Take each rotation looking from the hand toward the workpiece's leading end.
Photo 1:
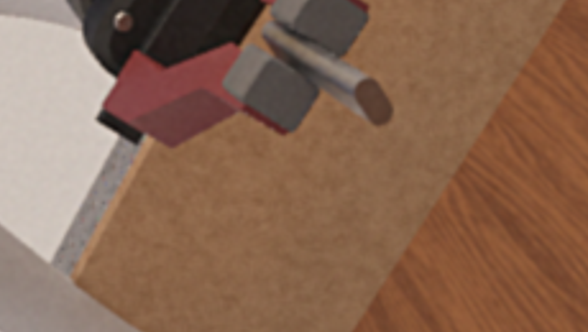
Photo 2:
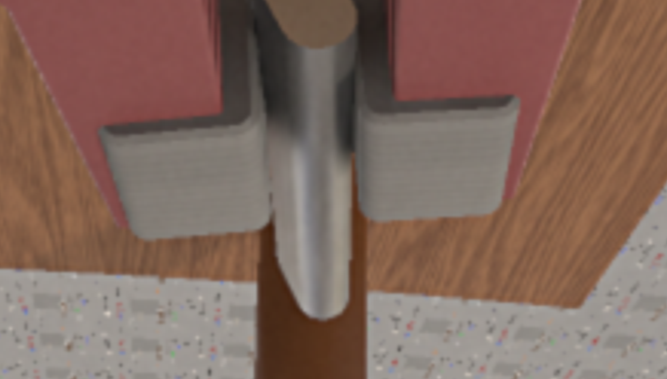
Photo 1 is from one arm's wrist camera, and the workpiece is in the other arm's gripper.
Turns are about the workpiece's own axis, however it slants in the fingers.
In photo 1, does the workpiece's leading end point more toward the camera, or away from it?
toward
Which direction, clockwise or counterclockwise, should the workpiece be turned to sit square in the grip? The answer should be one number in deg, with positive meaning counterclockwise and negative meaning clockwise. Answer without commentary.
-21
